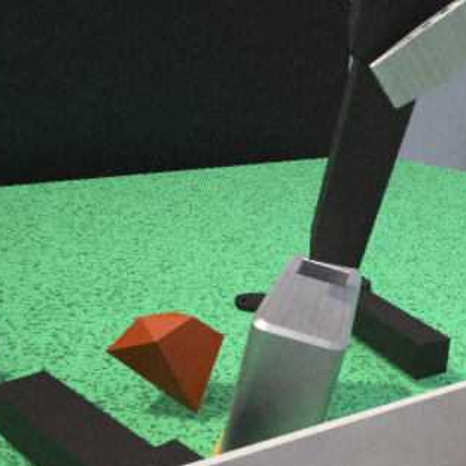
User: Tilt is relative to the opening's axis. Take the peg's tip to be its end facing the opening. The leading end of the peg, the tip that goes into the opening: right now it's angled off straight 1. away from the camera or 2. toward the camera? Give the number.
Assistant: 1
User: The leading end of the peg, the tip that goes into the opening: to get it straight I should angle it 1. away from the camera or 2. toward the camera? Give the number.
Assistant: 2
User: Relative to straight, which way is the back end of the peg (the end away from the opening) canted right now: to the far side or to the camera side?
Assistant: Camera side
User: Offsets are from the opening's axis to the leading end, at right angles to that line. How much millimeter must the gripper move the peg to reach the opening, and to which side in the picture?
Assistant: 1.2 mm to the left
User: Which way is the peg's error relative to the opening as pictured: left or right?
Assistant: Right
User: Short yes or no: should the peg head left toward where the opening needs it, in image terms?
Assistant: Yes
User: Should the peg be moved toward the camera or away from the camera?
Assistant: away from the camera
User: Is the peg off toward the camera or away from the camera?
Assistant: toward the camera
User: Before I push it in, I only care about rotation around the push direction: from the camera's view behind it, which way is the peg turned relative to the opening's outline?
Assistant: Counterclockwise
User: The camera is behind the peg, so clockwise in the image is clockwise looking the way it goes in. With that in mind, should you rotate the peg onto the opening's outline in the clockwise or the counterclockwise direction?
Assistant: Rotate it in the clockwise direction.
